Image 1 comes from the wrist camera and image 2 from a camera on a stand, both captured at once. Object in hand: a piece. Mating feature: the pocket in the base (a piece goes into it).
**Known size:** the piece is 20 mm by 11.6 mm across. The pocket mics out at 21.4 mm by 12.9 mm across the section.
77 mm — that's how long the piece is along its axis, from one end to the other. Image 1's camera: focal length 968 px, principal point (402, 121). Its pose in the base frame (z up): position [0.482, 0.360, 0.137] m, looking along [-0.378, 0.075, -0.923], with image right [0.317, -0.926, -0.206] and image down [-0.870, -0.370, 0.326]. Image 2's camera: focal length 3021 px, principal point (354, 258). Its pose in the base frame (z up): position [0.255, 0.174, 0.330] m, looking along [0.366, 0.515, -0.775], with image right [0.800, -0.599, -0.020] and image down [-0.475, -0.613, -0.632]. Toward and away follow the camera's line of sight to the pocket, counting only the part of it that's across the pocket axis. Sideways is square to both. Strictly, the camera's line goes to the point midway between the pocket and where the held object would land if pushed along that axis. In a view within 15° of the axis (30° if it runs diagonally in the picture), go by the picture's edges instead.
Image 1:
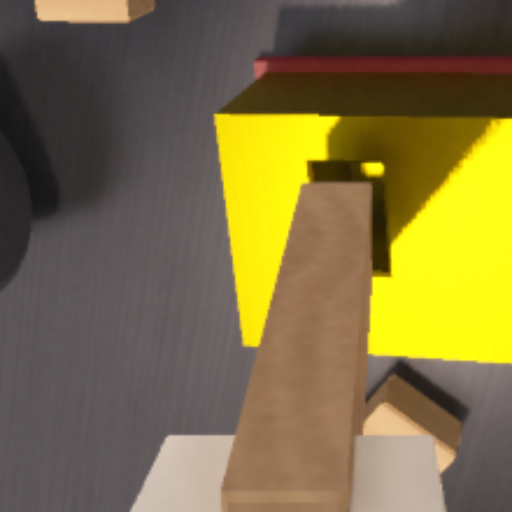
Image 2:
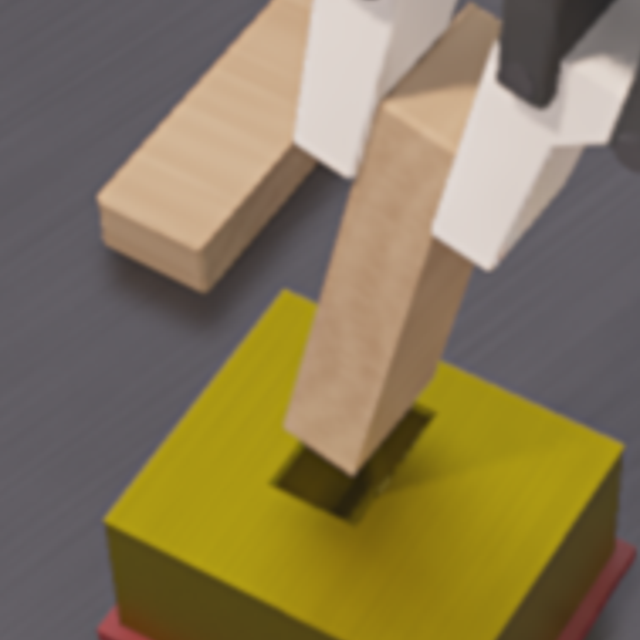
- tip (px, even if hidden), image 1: (337, 235)
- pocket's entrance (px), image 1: (349, 219)
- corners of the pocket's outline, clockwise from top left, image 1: (310, 163), (381, 164), (388, 274), (320, 270)
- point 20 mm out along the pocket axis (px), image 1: (318, 271)
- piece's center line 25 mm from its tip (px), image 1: (326, 308)
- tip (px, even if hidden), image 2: (358, 405)
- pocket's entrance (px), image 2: (353, 448)
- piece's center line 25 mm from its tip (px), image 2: (389, 309)
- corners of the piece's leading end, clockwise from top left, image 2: (366, 341), (425, 381), (350, 470), (290, 429)
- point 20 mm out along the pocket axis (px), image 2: (350, 362)
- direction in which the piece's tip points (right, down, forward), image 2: [-0.16, 0.54, 0.82]
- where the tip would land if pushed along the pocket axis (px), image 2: (359, 443)
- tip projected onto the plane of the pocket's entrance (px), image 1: (351, 213)

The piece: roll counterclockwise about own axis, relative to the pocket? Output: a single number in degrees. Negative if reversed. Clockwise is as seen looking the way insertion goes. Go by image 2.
-3.2

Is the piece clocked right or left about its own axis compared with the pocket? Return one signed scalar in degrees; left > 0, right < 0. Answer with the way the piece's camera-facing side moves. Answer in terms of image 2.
3.2

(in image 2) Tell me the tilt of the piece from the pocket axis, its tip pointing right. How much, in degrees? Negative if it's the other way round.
-10.2

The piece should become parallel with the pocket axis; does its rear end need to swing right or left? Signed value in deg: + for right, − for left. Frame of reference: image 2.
-10.2

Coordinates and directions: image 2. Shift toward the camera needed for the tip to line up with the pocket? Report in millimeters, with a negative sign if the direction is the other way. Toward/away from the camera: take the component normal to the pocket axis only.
0.8

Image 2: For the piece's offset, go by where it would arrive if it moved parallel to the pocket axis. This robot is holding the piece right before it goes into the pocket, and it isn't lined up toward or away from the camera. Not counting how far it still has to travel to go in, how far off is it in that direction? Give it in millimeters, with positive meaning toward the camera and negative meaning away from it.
-0.8 mm

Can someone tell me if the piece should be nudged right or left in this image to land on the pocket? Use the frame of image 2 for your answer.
It should be nudged left.

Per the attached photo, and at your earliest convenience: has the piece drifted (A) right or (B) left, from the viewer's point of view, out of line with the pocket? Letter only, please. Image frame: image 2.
A

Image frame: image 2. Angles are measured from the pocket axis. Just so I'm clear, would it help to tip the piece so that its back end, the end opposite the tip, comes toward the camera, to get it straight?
No

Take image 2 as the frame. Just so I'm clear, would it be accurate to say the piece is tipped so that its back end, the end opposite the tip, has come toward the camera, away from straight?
Yes
